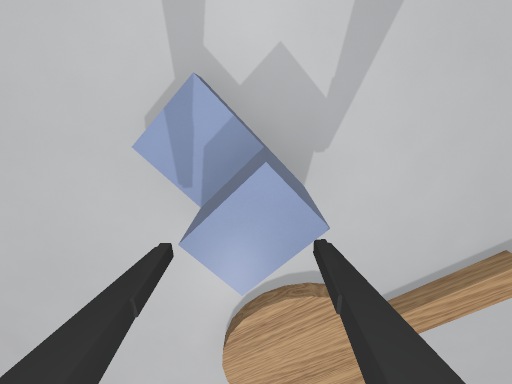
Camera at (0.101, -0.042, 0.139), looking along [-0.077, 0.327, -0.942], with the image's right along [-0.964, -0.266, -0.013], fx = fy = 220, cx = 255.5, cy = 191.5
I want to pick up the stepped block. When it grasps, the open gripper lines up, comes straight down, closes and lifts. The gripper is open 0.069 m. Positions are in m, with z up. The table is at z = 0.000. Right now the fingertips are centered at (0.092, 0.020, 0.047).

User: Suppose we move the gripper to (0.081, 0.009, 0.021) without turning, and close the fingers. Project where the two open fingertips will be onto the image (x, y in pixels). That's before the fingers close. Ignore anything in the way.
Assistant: (210, 213) and (327, 210)

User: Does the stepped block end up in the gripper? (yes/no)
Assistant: no

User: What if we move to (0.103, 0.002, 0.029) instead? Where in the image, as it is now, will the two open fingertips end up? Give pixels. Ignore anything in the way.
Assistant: (169, 198) and (298, 195)
